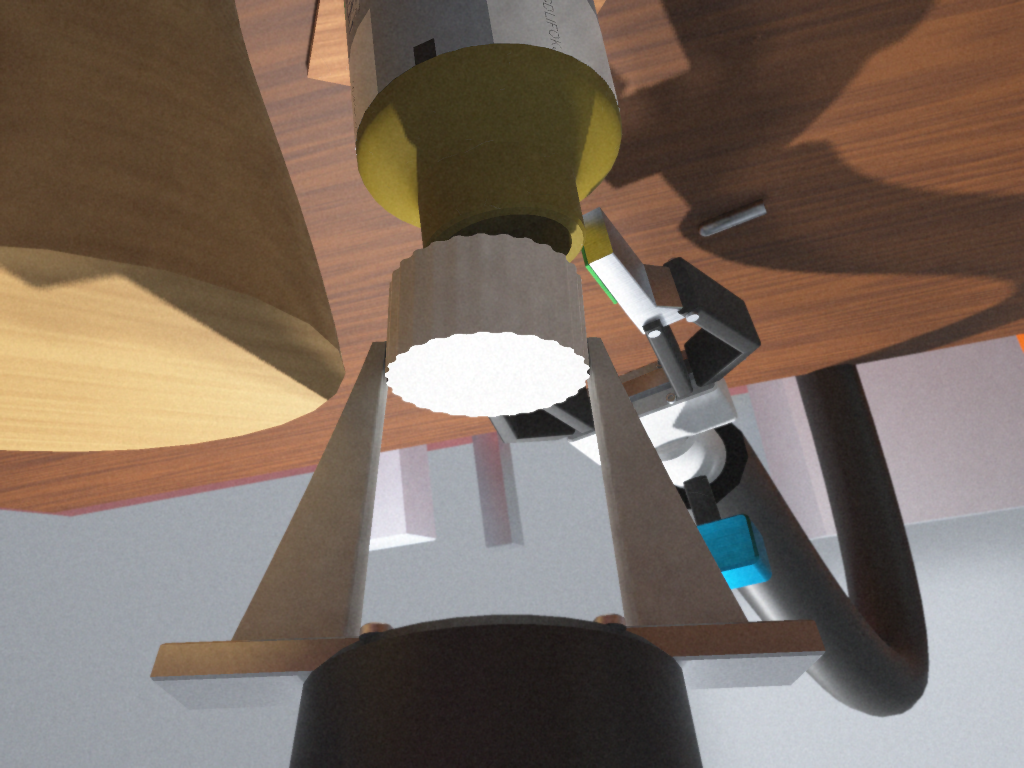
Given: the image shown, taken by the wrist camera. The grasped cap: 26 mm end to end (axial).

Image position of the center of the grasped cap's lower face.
[486, 292]
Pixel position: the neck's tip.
[506, 252]
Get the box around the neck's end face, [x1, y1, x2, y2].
[428, 207, 582, 289]
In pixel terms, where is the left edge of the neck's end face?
[429, 264]
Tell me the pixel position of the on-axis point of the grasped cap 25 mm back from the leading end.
[488, 378]
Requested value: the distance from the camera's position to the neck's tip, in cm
17.8 cm
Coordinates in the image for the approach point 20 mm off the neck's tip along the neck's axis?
[516, 319]
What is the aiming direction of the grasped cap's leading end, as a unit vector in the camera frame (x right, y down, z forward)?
[-0.04, -0.91, 0.40]
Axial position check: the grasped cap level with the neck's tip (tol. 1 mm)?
No
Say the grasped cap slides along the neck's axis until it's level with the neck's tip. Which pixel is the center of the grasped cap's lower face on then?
[480, 252]
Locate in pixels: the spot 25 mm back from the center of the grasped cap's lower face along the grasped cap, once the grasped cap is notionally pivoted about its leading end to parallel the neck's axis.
[499, 381]
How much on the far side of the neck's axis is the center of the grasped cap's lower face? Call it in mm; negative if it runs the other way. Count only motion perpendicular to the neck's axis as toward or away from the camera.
-2
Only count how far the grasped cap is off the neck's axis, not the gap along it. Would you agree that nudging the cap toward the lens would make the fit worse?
Yes
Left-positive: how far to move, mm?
-7 mm
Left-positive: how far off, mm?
7 mm
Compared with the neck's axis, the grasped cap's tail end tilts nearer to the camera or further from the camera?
Nearer
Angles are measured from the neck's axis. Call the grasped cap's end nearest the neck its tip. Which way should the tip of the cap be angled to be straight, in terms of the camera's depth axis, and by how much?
Toward the camera, 6°
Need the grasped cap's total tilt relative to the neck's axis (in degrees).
8°
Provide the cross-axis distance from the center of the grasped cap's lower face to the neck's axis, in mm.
7 mm
